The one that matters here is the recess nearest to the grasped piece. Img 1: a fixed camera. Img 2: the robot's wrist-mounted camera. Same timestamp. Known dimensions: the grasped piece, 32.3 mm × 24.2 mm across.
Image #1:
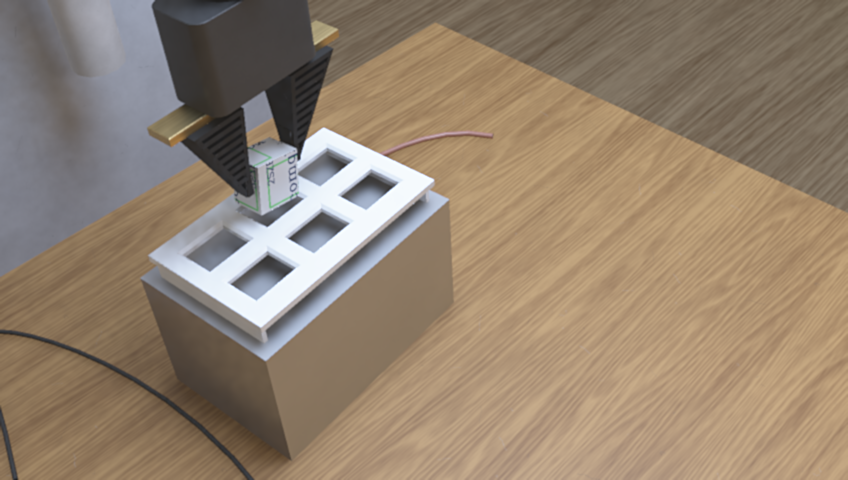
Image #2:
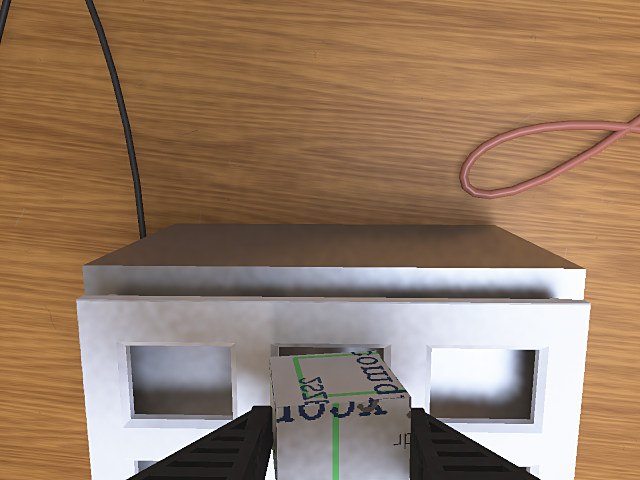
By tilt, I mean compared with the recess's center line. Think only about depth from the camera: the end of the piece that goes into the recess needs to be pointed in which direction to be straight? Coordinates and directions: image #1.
Away from the camera
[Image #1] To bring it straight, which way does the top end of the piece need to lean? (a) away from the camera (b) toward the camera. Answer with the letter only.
b
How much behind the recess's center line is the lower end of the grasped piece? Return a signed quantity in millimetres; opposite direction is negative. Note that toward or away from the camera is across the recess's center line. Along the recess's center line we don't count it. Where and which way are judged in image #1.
0
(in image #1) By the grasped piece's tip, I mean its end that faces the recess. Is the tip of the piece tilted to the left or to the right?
The tip is tilted to the left.
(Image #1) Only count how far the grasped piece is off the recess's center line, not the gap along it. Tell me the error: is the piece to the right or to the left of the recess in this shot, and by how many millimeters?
To the left, 2 millimeters
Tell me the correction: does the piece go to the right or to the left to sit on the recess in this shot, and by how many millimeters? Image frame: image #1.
To the right, 2 millimeters
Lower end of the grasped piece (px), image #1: (267, 198)
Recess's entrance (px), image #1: (271, 203)
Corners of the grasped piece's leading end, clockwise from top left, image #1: (235, 202), (272, 182), (299, 195), (261, 215)
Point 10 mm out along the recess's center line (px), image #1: (269, 191)
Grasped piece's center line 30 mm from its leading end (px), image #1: (264, 156)
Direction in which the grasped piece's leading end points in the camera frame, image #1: [-0.02, 0.84, 0.55]
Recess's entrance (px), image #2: (330, 387)
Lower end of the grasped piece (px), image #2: (323, 392)
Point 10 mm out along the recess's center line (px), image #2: (329, 403)
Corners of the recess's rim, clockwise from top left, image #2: (276, 349), (384, 350), (382, 425), (278, 424)
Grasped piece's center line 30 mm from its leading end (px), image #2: (342, 443)
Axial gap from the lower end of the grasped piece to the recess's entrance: 5 mm
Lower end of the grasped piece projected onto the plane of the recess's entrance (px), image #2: (324, 385)
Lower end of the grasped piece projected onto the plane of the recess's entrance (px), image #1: (268, 204)
